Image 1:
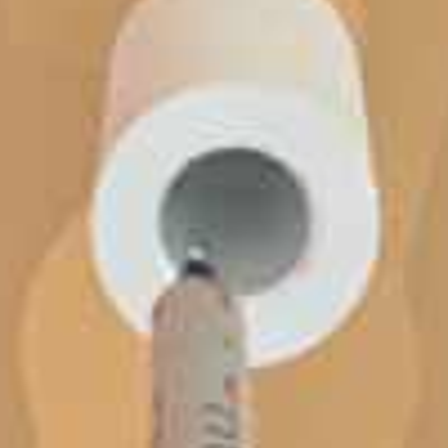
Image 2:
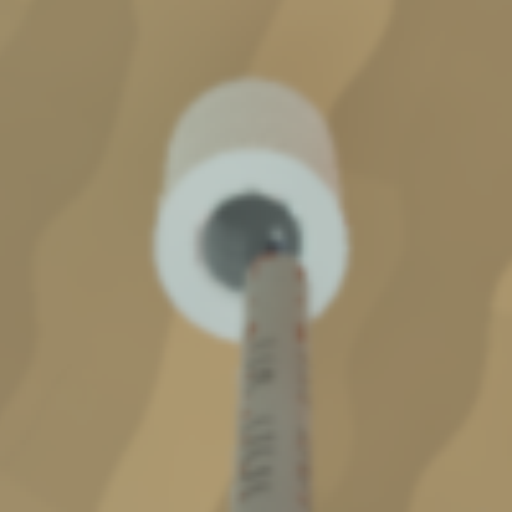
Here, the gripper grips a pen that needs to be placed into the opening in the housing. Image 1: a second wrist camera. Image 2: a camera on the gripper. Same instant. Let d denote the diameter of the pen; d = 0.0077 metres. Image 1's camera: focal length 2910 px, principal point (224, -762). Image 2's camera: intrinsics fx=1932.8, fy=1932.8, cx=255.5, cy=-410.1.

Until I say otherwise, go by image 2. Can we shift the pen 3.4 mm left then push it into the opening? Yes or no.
No. Swing the pen's back end 2° closer to the camera, pivoting on its leading end. Then make that move, and slide it straight in.
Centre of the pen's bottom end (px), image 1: (195, 253)
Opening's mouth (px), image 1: (235, 226)
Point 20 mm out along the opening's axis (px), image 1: (236, 322)
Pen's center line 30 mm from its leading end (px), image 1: (199, 393)
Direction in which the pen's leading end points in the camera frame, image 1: [-0.02, 0.00, 1.00]
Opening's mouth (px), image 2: (251, 245)
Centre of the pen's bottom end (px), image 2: (277, 234)
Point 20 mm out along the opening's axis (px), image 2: (251, 301)
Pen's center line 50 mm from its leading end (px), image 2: (273, 411)
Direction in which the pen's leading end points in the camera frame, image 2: [0.02, -0.03, 1.00]
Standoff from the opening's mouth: 1.3 mm
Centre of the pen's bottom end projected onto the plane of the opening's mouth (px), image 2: (277, 231)
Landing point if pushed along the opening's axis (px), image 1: (195, 247)

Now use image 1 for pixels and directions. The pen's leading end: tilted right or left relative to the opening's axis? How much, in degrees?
Left, 1°

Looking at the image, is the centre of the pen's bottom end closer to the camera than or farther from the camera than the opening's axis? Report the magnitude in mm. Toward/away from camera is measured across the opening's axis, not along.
Farther, 1.9 mm

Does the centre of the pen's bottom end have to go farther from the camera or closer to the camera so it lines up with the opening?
Closer
